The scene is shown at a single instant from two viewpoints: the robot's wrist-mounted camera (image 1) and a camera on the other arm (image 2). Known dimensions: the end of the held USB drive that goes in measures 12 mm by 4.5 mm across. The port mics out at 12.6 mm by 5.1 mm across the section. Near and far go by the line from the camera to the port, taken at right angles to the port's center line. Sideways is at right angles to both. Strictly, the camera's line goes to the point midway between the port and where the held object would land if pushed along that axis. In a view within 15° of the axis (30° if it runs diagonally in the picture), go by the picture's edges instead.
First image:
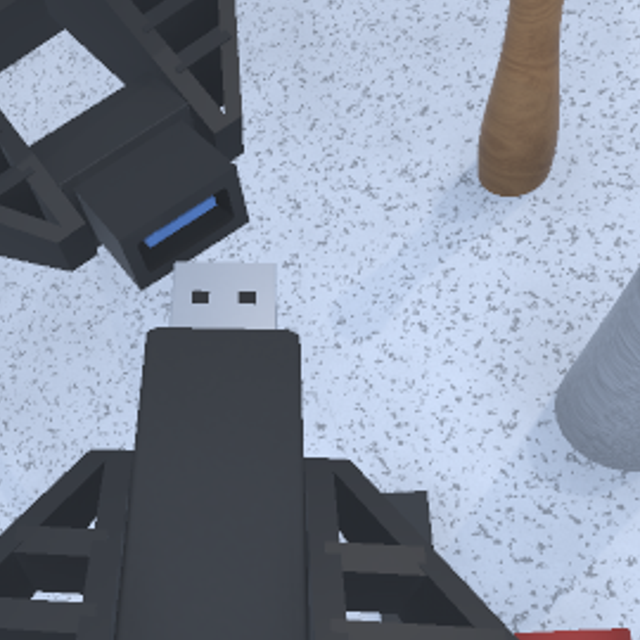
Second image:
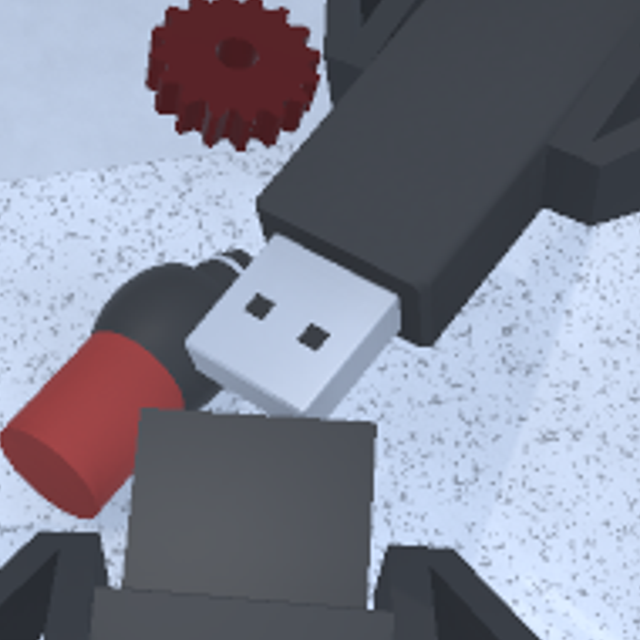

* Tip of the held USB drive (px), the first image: (224, 274)
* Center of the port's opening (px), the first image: (187, 231)
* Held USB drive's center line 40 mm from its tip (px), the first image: (212, 594)
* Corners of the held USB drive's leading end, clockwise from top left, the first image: (174, 260), (276, 261), (273, 287), (175, 286)
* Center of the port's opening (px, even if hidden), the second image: (256, 434)
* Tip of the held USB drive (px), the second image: (245, 391)
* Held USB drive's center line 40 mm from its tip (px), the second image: (545, 29)
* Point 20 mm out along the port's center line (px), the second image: (276, 188)
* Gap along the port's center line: 5.0 mm
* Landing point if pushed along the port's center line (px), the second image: (240, 451)
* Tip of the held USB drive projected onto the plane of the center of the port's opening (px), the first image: (203, 252)
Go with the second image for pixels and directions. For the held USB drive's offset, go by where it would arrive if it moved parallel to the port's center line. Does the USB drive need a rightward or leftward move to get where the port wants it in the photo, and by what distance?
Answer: Rightward, 1.1 mm
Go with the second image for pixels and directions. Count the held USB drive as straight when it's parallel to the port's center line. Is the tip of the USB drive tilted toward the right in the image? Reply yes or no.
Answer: no
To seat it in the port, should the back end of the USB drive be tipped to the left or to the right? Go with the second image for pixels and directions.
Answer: left
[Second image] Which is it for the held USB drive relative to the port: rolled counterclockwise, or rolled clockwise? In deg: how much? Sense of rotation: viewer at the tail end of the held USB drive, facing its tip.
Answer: Clockwise, 14°
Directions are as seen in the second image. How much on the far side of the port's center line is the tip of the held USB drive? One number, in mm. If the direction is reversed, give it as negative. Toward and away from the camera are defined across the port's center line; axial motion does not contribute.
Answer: 4.6
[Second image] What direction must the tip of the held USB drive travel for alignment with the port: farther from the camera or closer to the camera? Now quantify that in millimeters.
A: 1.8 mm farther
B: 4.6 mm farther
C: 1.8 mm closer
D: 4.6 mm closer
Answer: D
